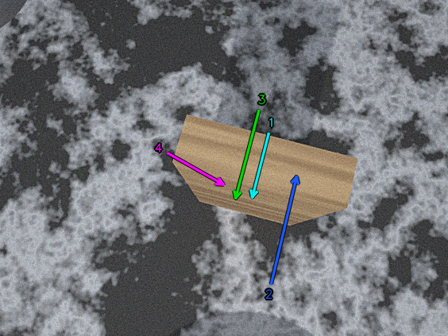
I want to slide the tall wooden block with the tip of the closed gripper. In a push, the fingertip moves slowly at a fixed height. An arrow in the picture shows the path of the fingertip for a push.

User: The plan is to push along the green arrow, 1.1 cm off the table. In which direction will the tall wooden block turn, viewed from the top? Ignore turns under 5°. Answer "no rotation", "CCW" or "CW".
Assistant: CCW
